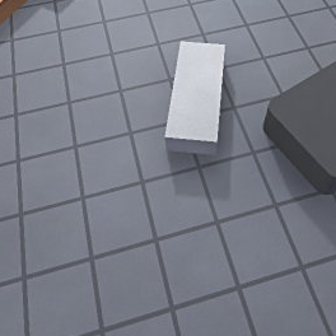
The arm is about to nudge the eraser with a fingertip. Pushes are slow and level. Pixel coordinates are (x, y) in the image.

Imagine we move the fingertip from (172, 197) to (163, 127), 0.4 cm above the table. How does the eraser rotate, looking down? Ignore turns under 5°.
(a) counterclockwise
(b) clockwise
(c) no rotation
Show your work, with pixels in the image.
In the image, it goes mostly up.
The center of mass is at (197, 94).
The push's line passes left of the center of mass.
Pushing up, left of the center of mass, turns it clockwise.
Answer: b
